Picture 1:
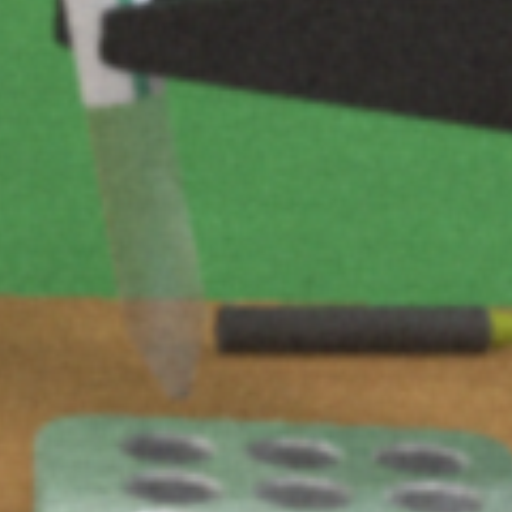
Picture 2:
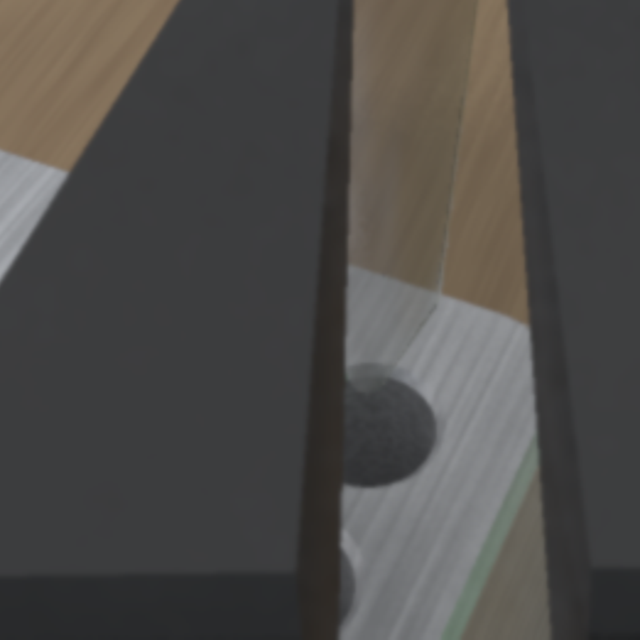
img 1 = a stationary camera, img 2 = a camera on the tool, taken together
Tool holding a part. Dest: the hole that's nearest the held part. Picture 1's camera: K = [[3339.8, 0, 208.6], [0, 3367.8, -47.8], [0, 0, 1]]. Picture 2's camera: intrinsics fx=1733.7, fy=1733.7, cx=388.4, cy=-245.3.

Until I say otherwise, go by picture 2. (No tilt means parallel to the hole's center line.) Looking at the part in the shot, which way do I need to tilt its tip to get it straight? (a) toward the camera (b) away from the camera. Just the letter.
b

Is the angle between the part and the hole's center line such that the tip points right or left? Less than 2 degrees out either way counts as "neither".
left

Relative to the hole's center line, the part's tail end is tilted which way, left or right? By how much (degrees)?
right, 8 degrees

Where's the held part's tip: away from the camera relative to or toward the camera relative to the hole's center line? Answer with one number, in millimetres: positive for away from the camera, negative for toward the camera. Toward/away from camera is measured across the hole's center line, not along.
-1.9

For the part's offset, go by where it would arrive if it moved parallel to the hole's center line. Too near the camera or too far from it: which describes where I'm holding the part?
Too near the camera.

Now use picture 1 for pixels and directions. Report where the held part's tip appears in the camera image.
(180, 395)

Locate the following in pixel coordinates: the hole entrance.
(167, 447)

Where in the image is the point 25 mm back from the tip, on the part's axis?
(155, 260)

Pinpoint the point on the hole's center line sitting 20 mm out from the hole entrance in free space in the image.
(173, 339)

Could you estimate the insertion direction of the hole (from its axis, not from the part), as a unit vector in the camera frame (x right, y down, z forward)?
[-0.06, 0.99, 0.15]

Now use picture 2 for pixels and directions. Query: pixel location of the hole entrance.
(369, 423)

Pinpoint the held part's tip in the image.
(366, 382)

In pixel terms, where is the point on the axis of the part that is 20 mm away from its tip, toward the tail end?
(383, 238)

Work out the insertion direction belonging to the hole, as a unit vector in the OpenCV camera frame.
[0.03, 0.87, 0.50]

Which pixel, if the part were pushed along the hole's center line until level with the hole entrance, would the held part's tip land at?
(369, 436)

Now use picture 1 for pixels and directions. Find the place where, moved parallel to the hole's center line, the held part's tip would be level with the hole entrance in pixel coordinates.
(177, 447)

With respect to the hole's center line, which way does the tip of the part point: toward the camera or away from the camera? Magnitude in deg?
toward, 1 degree

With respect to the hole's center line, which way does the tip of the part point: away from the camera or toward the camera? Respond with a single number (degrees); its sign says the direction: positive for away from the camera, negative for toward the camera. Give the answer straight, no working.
-1
